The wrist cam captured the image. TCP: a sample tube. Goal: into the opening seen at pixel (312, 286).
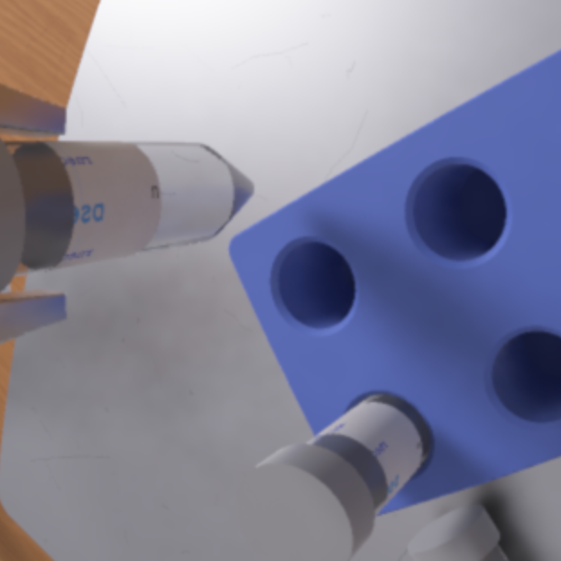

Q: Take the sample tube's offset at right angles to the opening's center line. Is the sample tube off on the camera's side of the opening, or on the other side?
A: the other side
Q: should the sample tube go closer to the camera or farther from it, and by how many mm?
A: closer to the camera, 8 mm
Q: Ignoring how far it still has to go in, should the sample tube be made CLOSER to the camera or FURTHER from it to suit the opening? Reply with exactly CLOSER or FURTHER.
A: CLOSER
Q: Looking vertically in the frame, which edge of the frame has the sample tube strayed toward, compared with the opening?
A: The top edge
